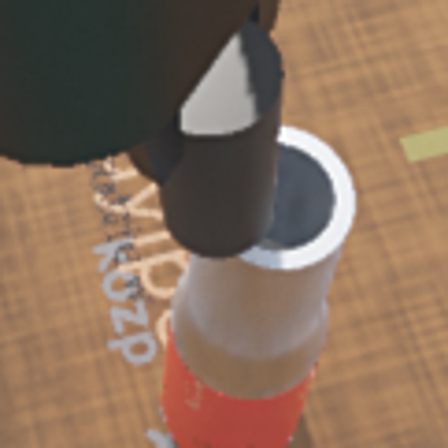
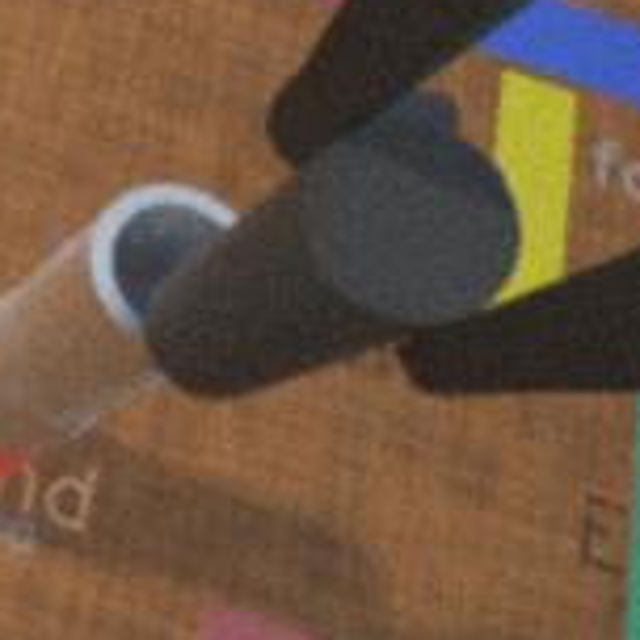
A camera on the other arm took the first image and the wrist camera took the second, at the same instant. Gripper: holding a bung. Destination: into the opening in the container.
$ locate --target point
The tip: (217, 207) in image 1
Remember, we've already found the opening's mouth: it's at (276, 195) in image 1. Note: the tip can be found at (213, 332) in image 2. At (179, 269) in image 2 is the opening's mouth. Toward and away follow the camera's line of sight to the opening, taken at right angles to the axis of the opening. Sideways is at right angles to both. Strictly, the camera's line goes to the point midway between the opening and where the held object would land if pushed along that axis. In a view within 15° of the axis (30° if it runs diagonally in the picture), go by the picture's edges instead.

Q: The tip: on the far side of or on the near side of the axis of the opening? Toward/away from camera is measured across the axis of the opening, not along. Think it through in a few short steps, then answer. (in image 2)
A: Image 2: tip at (213, 332), opening at (179, 269)
Image 1: tip at (217, 207), opening at (276, 195)
Let g be the gap along the axis, d the offset away from image 2's camera, and s the offset downward in image 2
s ≈ 11.3 mm
In image 2 it looks -1.8 mm out along the axis: 0.61 g + 0.79 d - 0.04 s = -1.8
In image 1 it looks -10.1 mm across the axis (right is positive): 0.98 d - 0.18 s = -10.1
Solving: g = 8.4 mm, d = -8.2 mm
Final answer: Near side

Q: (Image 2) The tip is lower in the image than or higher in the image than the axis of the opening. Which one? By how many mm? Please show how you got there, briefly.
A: Tip at (213, 332), opening at (179, 269)
Gap along the axis ≈ 8.5 mm
Pushed straight in, it lands at (182, 349)
Its miss has a component of 70.5 px toward the bottom of the picture
Scale that way ≈ 6.23 px/mm
Offset = 70.5 / 6.23 = 11.3 mm
Final answer: Lower, 11.3 mm

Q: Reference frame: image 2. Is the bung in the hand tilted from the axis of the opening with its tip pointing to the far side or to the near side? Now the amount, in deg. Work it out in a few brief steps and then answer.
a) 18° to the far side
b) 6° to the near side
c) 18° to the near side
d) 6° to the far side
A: If it were straight, the bung would be seen about 37° from end-on
It's seen about 31° from end-on
Its rear end leans 37 - 31 = 6° to the near side, so its tip points to the far side
Final answer: d
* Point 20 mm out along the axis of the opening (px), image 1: (286, 147)
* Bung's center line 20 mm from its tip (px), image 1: (214, 152)
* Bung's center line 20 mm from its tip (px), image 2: (285, 291)
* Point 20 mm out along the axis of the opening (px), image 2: (254, 218)
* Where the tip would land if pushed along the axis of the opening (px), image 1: (214, 226)
